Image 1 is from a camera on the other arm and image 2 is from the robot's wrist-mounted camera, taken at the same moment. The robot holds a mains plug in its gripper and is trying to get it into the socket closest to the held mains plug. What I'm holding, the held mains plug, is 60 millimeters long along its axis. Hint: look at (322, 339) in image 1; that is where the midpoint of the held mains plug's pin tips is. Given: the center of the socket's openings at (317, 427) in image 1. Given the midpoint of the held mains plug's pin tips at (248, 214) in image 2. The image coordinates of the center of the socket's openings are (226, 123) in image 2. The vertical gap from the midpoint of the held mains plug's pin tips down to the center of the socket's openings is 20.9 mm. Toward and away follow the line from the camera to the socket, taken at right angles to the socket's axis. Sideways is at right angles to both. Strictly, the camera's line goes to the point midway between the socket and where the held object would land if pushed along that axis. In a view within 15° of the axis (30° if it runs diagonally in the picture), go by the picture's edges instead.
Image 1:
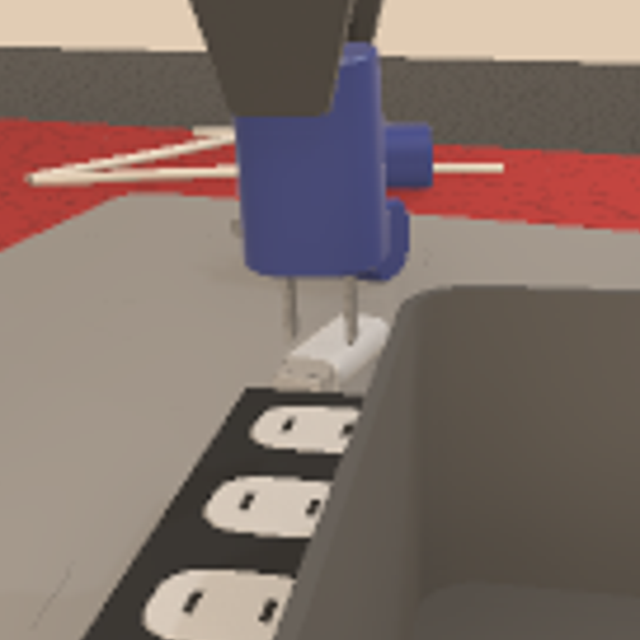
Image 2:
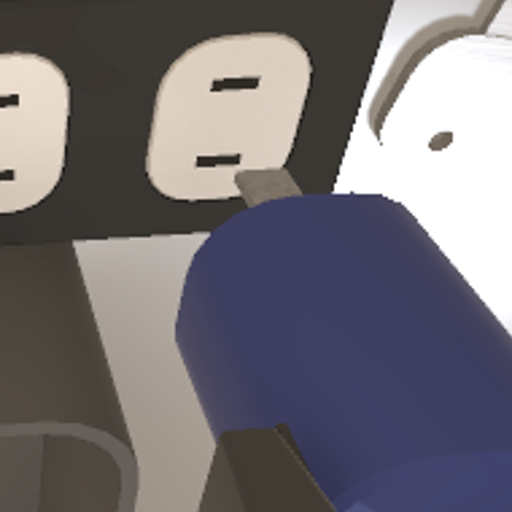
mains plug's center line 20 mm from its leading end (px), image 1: (316, 246)
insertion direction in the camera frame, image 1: [0.05, 0.97, 0.22]
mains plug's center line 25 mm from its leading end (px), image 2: (313, 328)
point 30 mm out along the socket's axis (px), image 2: (293, 239)
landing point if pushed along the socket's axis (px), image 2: (206, 137)
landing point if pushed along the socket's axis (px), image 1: (324, 433)
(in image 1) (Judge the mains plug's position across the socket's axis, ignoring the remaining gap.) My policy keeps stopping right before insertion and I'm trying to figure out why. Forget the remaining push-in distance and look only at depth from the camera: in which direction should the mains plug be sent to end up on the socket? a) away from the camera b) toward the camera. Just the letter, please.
a
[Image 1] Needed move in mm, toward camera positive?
-2.9 mm
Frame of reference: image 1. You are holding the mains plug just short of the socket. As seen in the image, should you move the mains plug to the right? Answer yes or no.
No
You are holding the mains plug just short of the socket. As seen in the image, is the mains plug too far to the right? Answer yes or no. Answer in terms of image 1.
Yes
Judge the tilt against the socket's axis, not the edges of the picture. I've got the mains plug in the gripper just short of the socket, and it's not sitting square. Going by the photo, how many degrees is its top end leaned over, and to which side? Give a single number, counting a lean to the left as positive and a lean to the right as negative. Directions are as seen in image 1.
2°
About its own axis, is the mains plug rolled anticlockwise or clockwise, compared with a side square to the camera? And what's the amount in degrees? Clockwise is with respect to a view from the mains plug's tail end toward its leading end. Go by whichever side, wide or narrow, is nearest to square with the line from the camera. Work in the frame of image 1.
Can't tell exactly from this view: somewhere between 25° clockwise and 7° anticlockwise. I'd look again from closer, or from another side.
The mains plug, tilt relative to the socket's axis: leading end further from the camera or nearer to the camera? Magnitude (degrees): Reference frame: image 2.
1° further
